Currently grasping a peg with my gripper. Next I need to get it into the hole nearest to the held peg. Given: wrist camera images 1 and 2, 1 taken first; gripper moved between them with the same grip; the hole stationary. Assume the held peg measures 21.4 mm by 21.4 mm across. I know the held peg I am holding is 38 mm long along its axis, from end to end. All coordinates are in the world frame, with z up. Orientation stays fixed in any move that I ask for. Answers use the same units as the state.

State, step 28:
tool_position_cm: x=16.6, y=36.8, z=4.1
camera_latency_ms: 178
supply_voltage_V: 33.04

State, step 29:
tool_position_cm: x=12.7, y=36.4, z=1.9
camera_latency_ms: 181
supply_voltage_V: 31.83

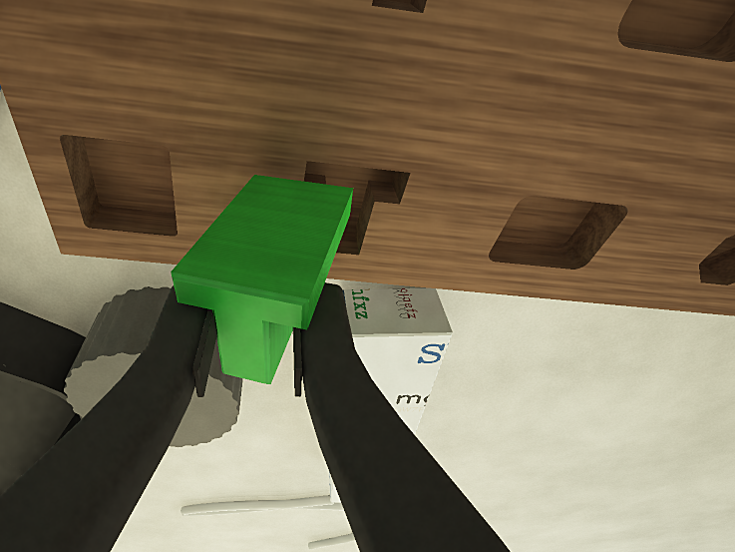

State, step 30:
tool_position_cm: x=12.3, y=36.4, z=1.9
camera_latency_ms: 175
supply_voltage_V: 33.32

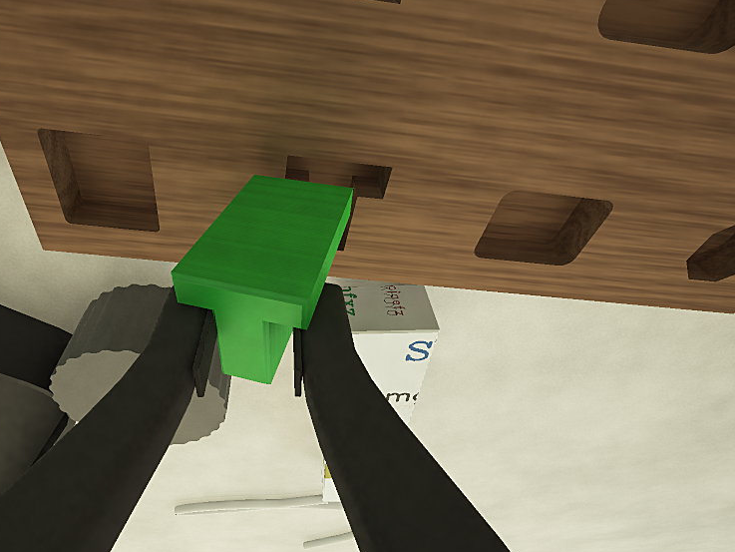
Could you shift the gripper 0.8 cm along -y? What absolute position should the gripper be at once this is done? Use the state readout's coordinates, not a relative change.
x=12.3, y=35.6, z=1.9

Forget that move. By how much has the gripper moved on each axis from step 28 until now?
x=-4.3, y=-0.4, z=-2.2
